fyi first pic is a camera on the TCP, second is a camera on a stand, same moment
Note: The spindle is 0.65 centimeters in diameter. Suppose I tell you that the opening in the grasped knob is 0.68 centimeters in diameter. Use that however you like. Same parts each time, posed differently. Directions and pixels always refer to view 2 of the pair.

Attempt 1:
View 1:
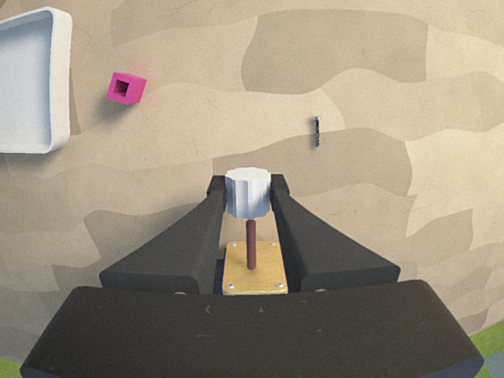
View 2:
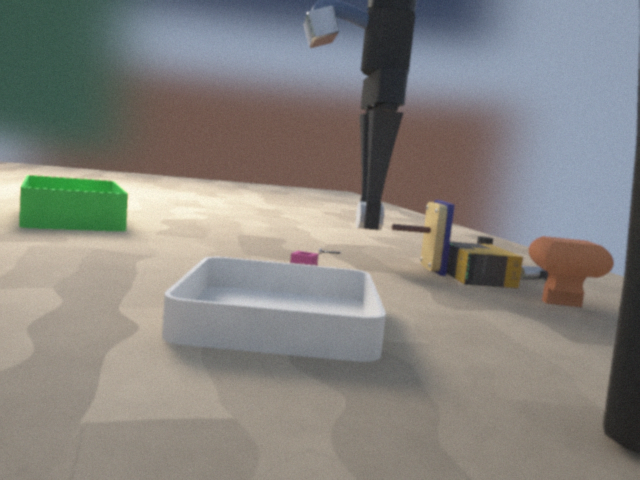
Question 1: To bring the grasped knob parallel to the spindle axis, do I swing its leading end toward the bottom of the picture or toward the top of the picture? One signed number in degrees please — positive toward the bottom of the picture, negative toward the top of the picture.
0

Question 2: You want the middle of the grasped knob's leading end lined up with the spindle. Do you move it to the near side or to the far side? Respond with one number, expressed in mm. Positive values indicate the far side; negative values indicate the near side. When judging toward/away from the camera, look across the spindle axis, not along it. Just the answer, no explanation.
2

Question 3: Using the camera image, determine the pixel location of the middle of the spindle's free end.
[392, 226]

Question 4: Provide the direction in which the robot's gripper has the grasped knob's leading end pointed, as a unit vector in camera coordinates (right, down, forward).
[0.99, 0.08, 0.11]

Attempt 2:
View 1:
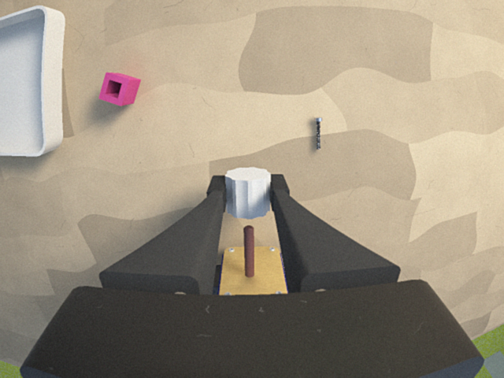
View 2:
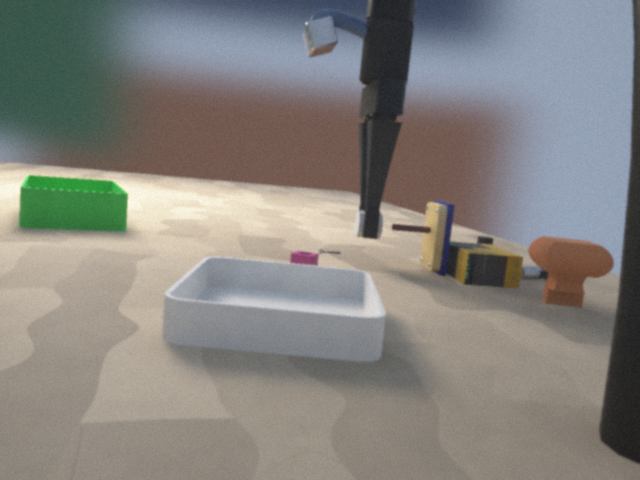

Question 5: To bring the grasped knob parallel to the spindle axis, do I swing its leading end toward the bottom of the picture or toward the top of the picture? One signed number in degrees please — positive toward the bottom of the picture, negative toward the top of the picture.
0

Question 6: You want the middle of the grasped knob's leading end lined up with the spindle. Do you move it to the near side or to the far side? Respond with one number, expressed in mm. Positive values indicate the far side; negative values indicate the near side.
0

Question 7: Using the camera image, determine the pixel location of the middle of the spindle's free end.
[392, 226]

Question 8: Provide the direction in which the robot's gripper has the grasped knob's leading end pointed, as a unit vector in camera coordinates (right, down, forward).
[0.99, 0.08, 0.11]

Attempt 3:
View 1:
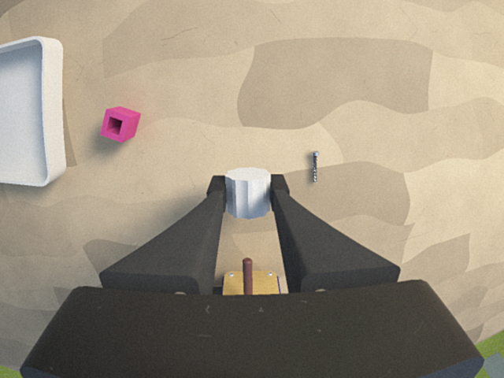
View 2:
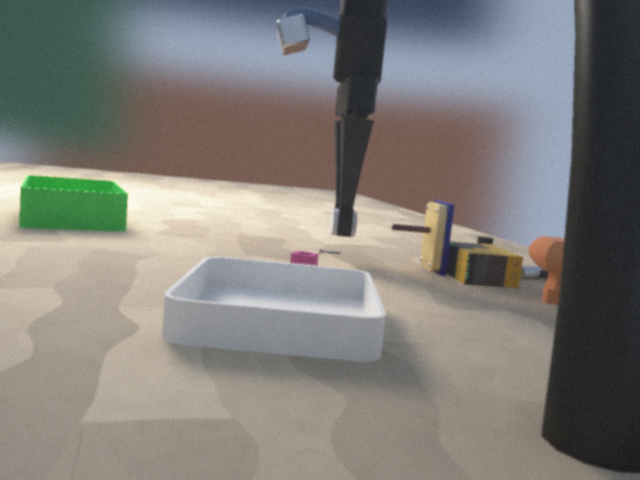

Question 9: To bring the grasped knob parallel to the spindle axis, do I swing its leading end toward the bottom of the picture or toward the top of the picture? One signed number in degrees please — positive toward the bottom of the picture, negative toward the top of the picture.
0

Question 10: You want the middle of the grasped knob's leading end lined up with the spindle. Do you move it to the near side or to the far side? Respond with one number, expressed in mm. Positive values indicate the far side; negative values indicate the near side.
-1

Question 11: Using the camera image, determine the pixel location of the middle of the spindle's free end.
[392, 226]

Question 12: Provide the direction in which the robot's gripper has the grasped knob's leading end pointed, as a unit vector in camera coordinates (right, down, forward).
[0.99, 0.08, 0.11]
